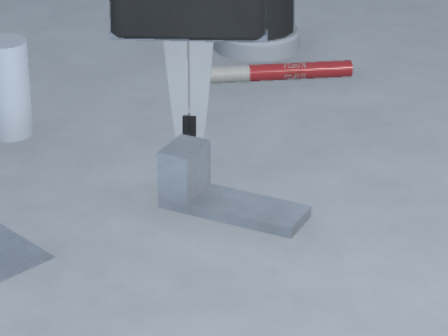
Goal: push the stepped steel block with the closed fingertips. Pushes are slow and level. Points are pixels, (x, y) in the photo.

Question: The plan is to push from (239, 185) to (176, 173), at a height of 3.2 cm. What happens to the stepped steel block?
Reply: It slides, and turns clockwise by about 25° (seen from above).
